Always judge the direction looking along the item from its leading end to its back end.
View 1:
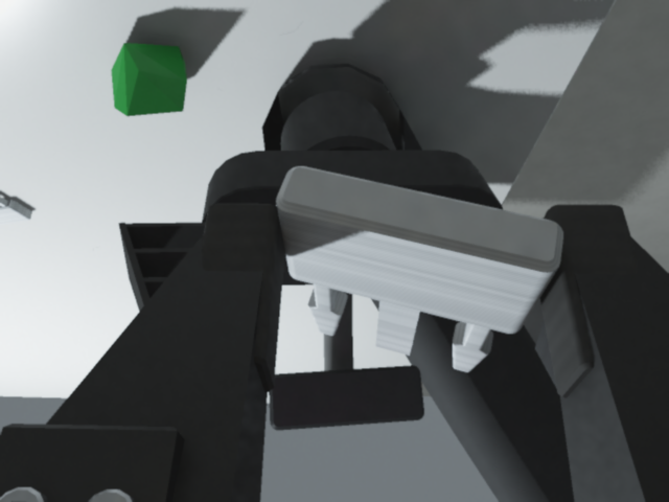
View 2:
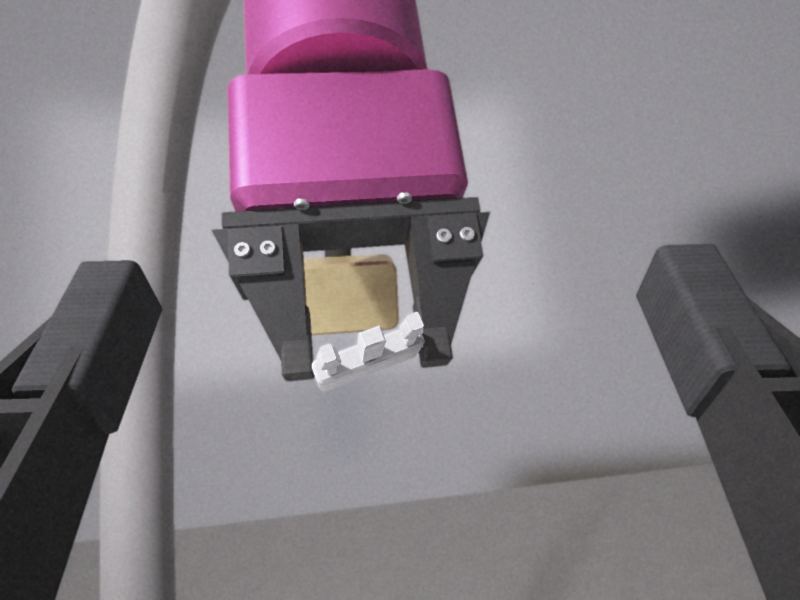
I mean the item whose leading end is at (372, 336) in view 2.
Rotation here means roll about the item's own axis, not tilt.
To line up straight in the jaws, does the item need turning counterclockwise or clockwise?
clockwise
